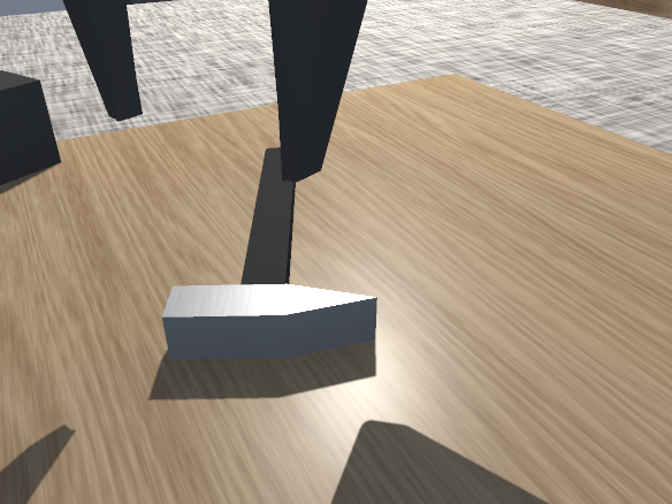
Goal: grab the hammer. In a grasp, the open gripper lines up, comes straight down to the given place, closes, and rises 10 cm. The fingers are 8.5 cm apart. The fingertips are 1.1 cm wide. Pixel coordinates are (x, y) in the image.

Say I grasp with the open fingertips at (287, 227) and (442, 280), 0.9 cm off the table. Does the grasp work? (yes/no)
no
